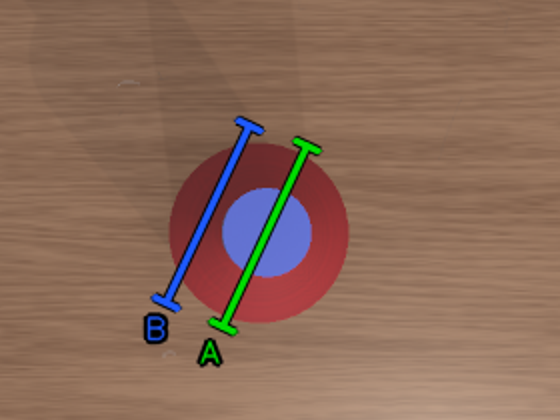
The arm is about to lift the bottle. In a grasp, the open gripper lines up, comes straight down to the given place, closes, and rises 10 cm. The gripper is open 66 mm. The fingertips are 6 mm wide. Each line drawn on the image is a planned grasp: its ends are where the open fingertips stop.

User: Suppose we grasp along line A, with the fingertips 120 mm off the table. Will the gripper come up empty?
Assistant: No.
